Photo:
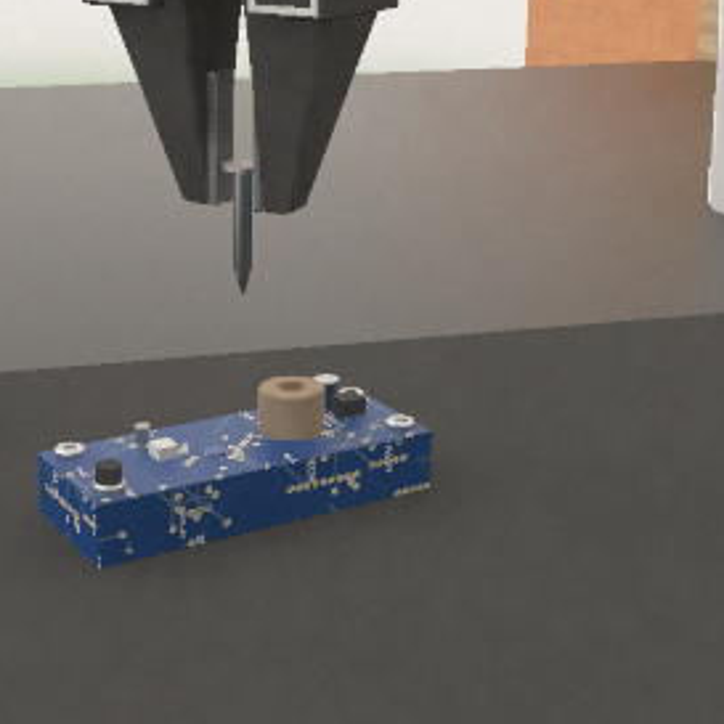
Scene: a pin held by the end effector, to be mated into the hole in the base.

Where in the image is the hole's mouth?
(291, 386)

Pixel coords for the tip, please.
(242, 294)

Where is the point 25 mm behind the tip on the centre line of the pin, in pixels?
(242, 182)

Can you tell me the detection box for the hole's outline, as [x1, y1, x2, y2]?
[277, 381, 306, 391]

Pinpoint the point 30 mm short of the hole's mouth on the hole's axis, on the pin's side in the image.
(292, 264)

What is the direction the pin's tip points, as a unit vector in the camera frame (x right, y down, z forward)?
[-0.02, 0.96, 0.27]

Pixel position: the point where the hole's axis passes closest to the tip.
(292, 272)

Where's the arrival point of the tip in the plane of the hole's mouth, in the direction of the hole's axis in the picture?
(242, 413)

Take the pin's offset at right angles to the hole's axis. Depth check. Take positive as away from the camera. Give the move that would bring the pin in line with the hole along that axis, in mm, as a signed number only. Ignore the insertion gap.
+18.0

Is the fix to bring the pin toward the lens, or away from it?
Away from the lens, 18.0 mm.

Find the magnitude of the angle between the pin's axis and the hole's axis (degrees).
0°
